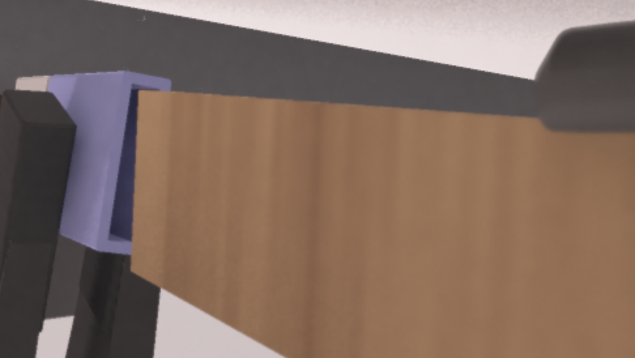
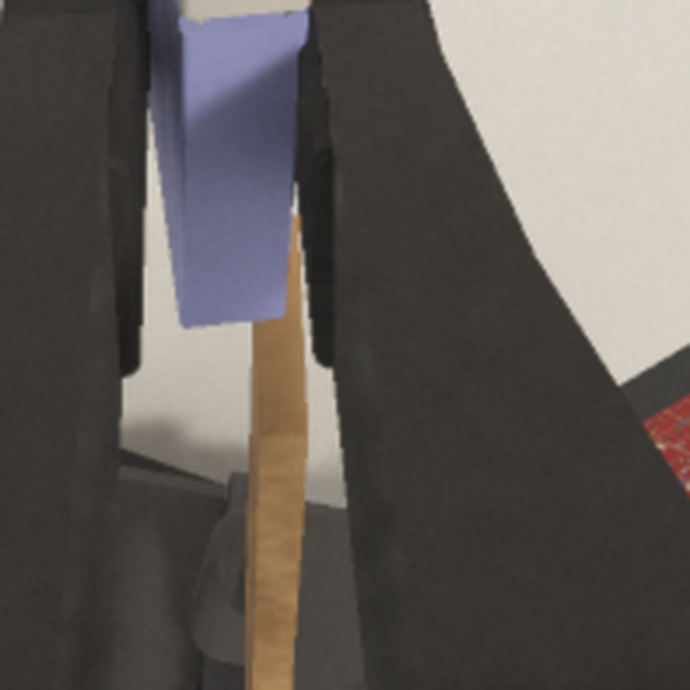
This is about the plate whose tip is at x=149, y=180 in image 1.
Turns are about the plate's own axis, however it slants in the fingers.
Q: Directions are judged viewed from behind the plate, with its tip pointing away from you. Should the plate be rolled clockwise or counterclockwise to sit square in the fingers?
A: counterclockwise
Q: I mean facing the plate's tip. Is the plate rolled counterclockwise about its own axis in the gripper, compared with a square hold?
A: yes
